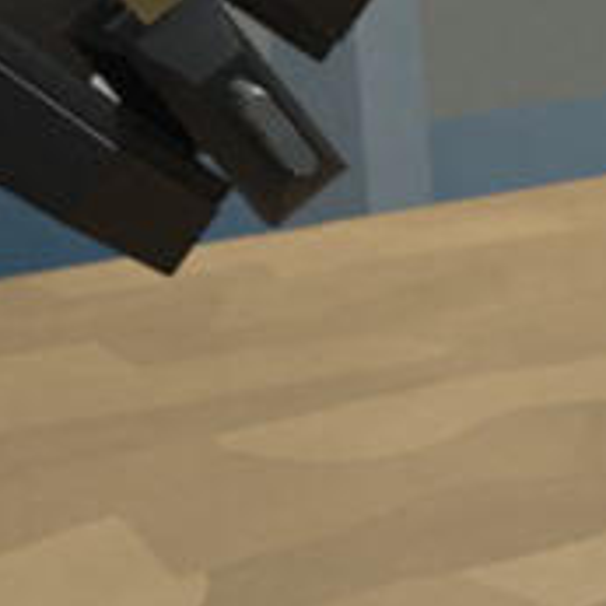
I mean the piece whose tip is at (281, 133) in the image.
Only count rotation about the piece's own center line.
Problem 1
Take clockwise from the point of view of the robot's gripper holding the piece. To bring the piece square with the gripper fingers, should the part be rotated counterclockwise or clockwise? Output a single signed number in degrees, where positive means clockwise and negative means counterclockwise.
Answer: 16.1
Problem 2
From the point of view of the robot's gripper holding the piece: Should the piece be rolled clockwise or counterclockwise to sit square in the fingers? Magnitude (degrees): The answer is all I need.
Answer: 16.1° clockwise
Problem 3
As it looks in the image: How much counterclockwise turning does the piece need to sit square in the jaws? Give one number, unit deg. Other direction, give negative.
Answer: 16.1
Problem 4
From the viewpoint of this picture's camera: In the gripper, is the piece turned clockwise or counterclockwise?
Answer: clockwise
